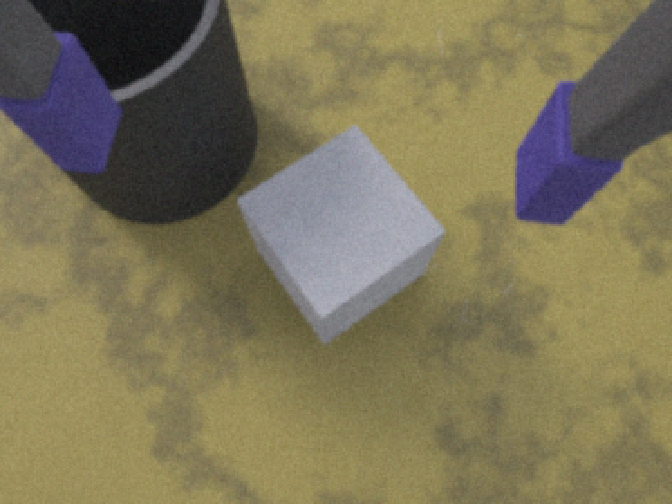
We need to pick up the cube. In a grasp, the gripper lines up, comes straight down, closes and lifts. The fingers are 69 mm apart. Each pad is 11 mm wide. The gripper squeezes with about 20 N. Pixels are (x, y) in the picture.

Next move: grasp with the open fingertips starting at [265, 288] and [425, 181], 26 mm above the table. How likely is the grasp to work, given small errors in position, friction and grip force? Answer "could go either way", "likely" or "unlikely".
likely
